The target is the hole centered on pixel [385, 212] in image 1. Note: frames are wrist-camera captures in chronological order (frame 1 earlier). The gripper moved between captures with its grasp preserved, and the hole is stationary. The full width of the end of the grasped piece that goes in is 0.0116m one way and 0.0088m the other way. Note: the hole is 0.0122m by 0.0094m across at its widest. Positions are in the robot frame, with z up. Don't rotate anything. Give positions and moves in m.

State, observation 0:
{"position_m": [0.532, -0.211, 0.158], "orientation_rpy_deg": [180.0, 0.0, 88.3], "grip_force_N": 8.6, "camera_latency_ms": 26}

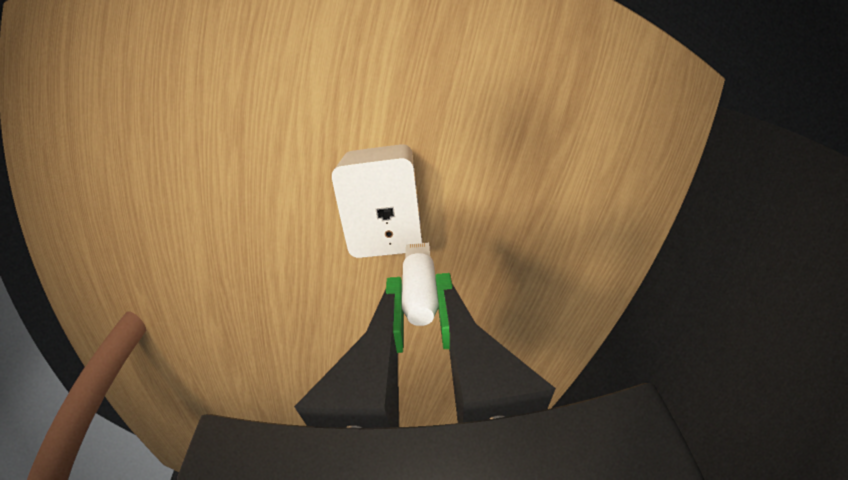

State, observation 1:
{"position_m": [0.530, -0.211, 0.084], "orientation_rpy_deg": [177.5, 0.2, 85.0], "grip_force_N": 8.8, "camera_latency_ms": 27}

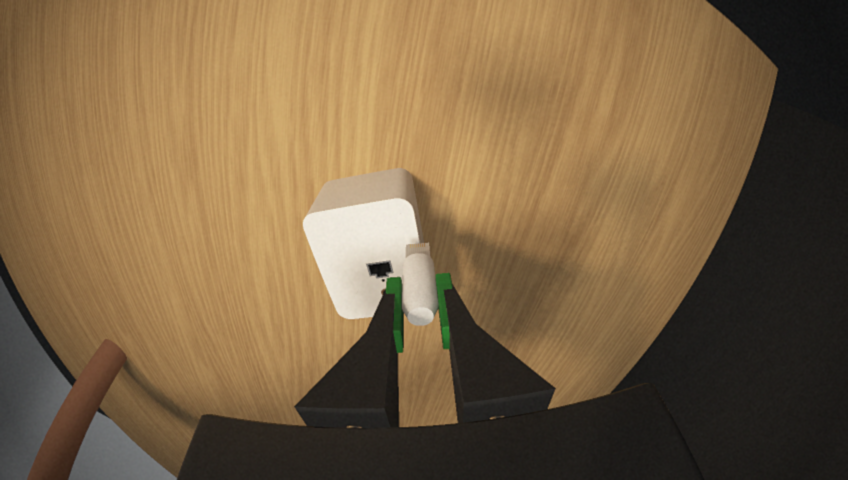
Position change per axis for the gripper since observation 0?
[-0.002, 0.000, -0.074]

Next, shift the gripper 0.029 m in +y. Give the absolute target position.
[0.530, -0.182, 0.084]
